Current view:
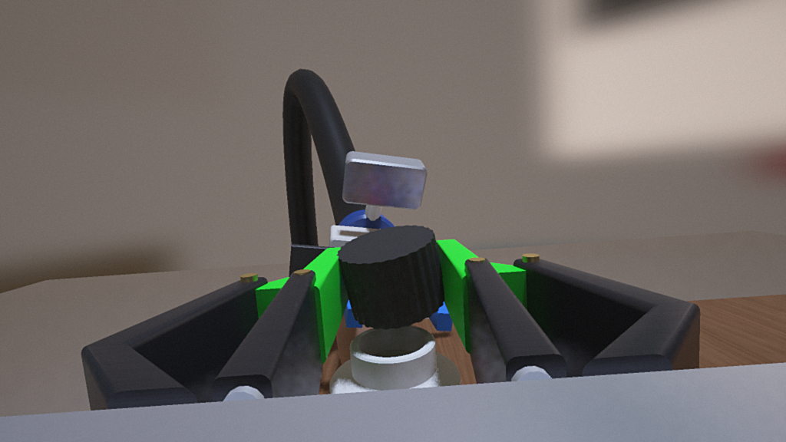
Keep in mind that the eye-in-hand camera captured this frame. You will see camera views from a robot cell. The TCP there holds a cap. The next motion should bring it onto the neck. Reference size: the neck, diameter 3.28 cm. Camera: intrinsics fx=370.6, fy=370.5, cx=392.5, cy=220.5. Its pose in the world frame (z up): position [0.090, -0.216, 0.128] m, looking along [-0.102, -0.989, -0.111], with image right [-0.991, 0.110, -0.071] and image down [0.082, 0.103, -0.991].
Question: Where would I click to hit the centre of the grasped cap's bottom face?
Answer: [399, 301]

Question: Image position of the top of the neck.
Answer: [392, 340]

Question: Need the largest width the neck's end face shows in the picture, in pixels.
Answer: 82 px

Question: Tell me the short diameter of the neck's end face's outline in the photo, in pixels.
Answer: 36 px

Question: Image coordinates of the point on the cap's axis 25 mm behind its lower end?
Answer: [385, 245]

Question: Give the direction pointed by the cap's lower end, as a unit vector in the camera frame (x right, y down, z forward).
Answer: [0.21, 0.94, 0.27]

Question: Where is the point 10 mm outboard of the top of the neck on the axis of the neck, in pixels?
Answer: [390, 315]

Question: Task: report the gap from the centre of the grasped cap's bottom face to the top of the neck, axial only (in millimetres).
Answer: 12 mm

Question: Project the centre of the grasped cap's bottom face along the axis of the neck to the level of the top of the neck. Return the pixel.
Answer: [401, 330]

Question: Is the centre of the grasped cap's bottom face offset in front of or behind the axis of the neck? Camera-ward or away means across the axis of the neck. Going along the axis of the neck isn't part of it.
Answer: behind

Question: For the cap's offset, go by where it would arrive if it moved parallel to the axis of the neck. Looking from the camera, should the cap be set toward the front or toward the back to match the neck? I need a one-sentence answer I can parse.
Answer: It should be set toward the front.

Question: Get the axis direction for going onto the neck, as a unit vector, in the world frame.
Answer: [0.00, 0.00, -1.00]

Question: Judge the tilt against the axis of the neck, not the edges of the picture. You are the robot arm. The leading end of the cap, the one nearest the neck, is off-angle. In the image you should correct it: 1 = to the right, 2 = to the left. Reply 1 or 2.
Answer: 2

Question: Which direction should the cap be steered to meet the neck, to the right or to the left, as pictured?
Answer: It should be steered to the left.

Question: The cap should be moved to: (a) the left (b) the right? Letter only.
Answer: a

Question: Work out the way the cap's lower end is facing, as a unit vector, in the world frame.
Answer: [-0.16, -0.15, -0.98]

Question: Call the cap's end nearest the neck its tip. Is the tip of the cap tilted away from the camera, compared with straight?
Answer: Yes

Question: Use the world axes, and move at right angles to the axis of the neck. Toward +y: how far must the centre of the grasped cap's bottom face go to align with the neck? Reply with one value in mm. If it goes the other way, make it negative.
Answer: 9
